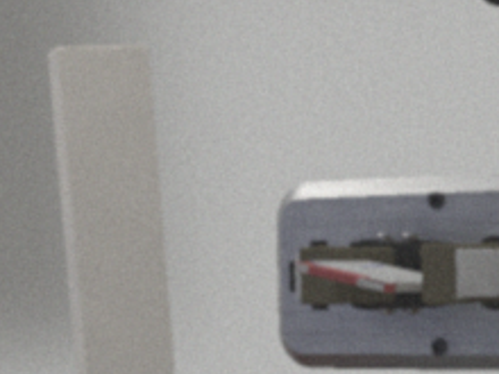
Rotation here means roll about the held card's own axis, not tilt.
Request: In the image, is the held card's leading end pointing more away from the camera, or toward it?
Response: Toward
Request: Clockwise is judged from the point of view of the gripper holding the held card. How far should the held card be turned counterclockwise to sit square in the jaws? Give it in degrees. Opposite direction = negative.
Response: -12
